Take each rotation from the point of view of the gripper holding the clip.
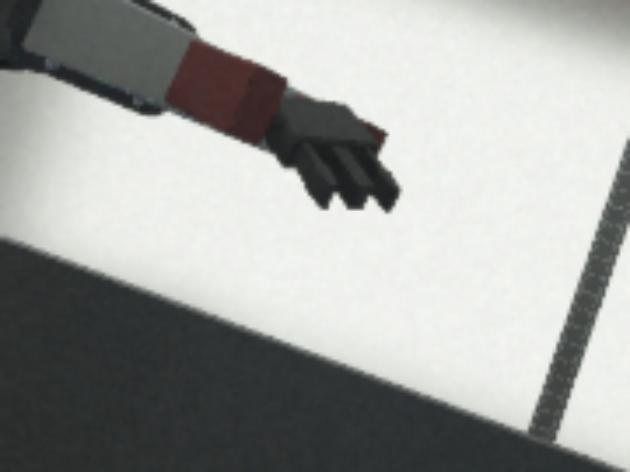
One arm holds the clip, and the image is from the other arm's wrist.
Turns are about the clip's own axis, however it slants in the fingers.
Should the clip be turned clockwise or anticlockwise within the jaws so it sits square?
anticlockwise
